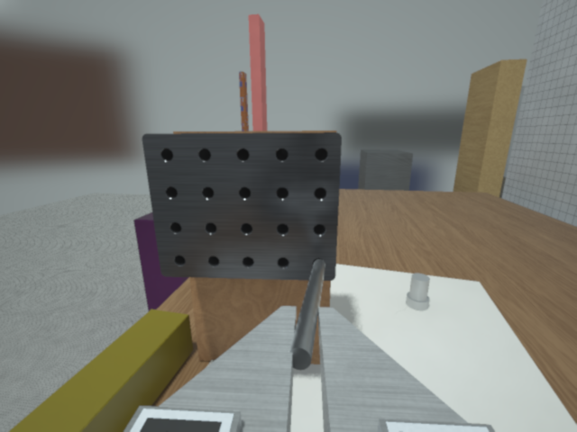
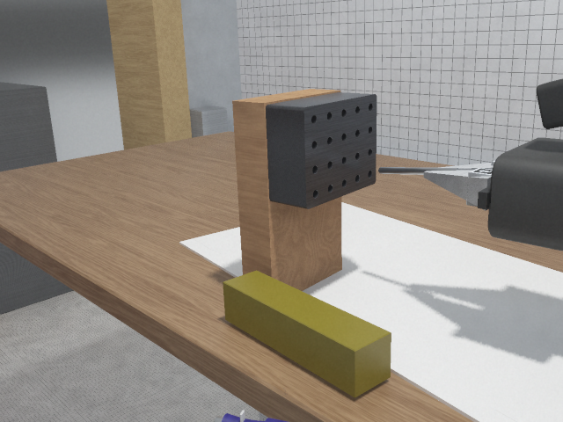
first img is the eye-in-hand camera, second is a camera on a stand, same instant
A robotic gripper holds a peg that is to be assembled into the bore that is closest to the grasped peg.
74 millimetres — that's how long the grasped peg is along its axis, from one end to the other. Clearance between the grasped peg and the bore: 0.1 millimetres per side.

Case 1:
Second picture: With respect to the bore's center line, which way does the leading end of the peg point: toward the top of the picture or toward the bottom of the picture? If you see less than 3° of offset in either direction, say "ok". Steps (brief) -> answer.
Leading end at (379,170)
30 mm back along its center line: (408,170)
If it were straight, that would be at (411,175)
The difference has a component of 3.7 px toward the top of the picture
At about 1.26 px/mm, that's 3.7 / 1.26 = 2.9 mm
Its rear end leans asin(2.9 / 30) = 6° that way, so its leading end points toward the bottom of the picture
So: Down
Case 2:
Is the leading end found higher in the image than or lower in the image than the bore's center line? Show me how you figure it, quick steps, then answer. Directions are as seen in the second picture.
Leading end at (379,170), bore at (370,174)
Gap along the axis ≈ 8.7 mm
Pushed straight in, it lands at (370,169)
Its miss has a component of 5.1 px toward the top of the picture
Scale that way ≈ 1.19 px/mm
Offset = 5.1 / 1.19 = 4.3 mm
So: Higher
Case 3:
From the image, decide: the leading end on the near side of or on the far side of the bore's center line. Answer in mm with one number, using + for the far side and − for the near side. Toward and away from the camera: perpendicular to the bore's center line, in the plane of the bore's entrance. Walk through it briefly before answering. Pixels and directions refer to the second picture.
The second picture: leading end at (379,170), bore at (370,174)
The first picture: leading end at (319,263), bore at (318,263)
Let g be the gap along the axis, d the offset away from the second picture's camera, and s the offset downward in the second picture
s ≈ -4.2 mm
In the second picture it looks 6.8 mm out along the axis: 0.85 g + 0.53 d = 6.8
In the first picture it looks 0.6 mm across the axis (right is positive): 0.93 d - 0.38 s = 0.6
Solving: g = 8.7 mm, d = -1.1 mm
So: -1.1
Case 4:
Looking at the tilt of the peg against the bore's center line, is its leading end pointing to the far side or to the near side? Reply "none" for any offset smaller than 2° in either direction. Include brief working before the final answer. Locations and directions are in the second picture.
If it were straight, the peg would be seen about 59° from end-on
It's seen about 51° from end-on
Its rear end leans 59 - 51 = 8° to the near side, so its leading end points to the far side
So: Far side
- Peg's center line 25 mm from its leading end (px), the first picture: (315,282)
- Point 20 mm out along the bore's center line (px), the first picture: (320,282)
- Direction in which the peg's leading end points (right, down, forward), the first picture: [0.17, -0.14, 0.97]
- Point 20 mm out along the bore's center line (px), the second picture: (390,177)
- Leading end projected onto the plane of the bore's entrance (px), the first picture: (319,256)
